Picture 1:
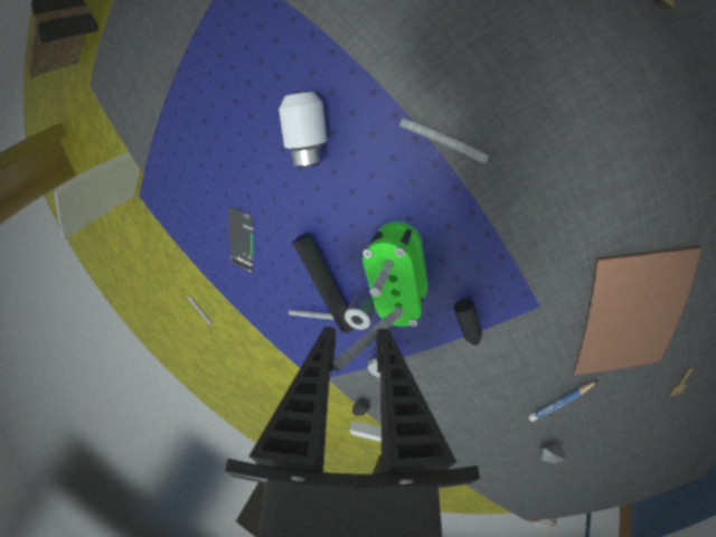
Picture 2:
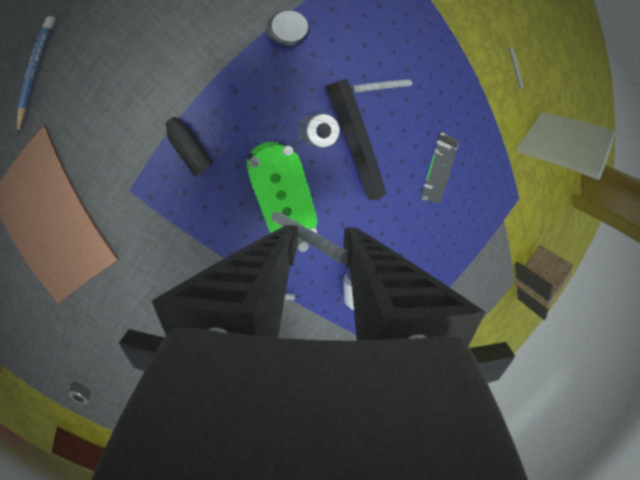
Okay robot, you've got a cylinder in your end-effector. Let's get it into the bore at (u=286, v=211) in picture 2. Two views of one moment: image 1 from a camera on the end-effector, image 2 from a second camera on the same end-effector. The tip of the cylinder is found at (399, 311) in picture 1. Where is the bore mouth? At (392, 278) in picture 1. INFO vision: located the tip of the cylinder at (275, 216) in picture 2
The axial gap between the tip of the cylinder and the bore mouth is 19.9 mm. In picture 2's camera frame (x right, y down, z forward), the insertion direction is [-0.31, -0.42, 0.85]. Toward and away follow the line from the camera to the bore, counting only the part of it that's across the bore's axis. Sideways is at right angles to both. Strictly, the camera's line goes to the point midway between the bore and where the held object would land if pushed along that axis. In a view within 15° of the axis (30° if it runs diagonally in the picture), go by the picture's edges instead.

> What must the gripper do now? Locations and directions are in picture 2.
Swing the cylinder's rear end 19 degrees left and 10 degrees toward the camera, pivoting on its tip. Move the cylinder 6.5 mm right and 8.8 mm away from the camera. Then push it straight in.
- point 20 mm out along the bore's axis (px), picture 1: (383, 300)
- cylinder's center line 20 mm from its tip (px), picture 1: (376, 331)
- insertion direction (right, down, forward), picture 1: [0.34, -0.55, 0.76]
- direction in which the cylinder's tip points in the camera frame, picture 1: [0.66, -0.42, 0.62]
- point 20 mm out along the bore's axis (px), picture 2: (294, 224)
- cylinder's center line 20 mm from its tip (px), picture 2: (298, 230)
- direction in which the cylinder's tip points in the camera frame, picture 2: [-0.64, -0.37, 0.68]
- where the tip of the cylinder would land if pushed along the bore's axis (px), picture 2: (270, 204)
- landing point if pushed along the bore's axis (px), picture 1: (407, 289)
